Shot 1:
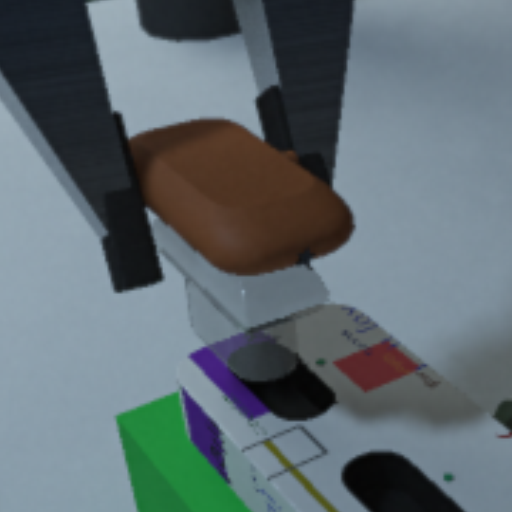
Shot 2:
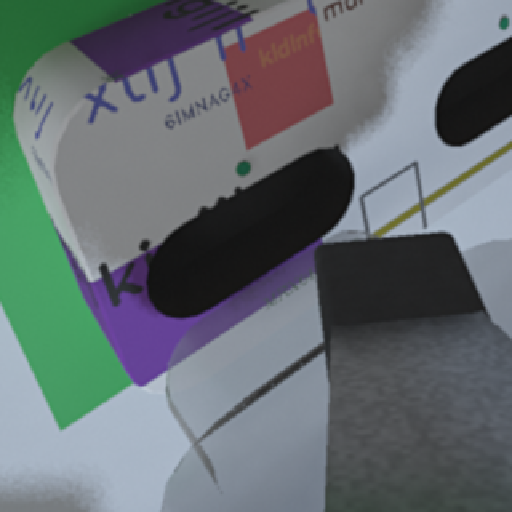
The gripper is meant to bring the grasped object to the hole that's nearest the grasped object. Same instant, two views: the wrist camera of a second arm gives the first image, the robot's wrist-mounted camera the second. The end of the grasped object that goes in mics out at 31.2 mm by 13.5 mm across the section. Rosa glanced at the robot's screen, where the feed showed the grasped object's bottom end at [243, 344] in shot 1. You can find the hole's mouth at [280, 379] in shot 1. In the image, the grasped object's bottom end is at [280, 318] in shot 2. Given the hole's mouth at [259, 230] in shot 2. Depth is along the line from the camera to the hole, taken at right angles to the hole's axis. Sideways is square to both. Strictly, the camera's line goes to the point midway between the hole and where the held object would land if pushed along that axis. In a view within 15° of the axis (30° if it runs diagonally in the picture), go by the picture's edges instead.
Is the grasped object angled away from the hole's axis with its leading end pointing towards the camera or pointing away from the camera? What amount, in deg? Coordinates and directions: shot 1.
towards, 1.2 deg
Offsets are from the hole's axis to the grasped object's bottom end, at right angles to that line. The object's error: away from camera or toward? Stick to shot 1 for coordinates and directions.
Away from the camera.
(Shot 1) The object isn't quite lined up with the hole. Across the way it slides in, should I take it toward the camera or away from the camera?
toward
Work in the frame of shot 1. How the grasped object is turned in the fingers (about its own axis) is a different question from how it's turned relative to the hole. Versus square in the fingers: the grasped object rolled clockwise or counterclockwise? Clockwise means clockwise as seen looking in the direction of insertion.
counterclockwise
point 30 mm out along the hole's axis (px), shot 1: [263, 253]
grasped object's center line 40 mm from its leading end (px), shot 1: [225, 161]
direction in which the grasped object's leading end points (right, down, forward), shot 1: [-0.01, 0.84, 0.55]
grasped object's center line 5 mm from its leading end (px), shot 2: [305, 343]
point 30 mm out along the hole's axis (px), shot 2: [430, 387]
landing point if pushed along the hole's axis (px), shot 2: [242, 277]
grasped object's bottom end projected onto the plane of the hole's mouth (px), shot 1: [249, 379]
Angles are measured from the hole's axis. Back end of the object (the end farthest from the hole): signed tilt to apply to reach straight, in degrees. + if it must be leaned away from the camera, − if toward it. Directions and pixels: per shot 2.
2.4°
